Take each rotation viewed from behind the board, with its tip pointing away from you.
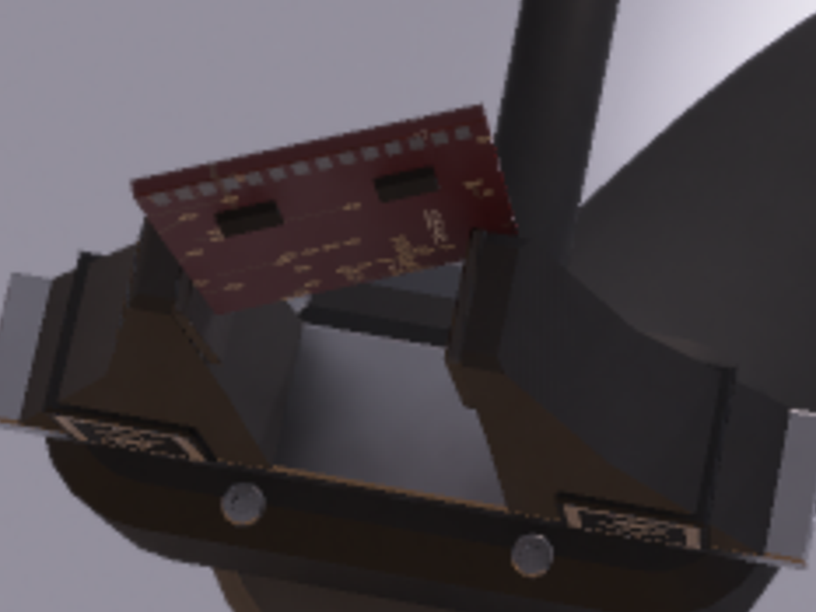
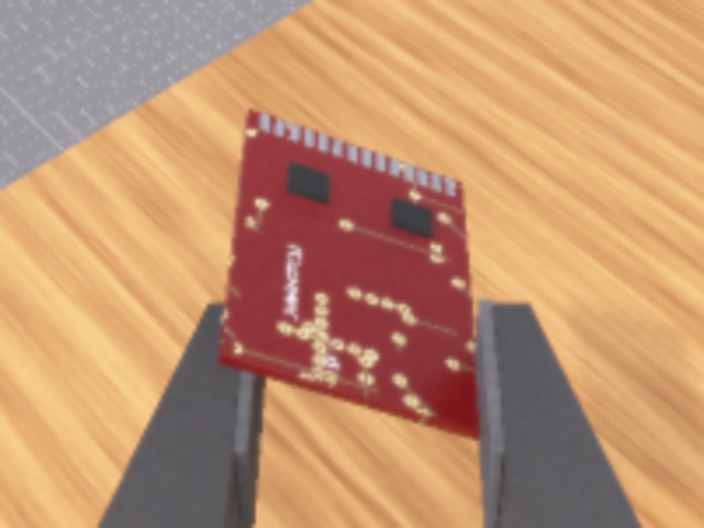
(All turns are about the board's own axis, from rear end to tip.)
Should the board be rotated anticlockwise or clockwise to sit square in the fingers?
anticlockwise
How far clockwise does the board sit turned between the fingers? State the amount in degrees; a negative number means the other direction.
23
